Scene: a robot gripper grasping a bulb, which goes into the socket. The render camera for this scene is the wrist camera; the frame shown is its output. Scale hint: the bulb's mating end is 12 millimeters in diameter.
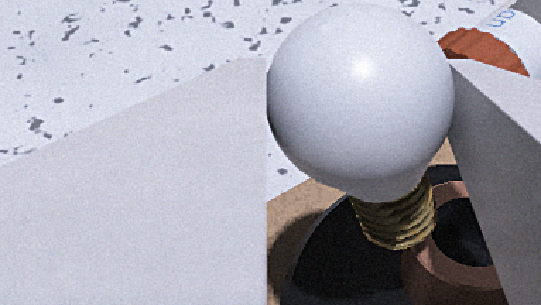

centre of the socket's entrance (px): [472, 230]
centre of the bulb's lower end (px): [399, 218]
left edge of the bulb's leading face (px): [362, 215]
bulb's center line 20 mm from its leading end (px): [369, 130]
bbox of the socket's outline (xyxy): [430, 197, 515, 267]
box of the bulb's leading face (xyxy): [362, 187, 438, 250]
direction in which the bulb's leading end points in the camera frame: [0.30, 0.71, 0.64]
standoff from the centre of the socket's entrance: 3.7 mm
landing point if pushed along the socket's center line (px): [397, 232]
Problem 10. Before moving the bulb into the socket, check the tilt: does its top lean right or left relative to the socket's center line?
left
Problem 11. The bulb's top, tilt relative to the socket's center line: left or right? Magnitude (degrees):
15° left
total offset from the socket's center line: 11.4 mm
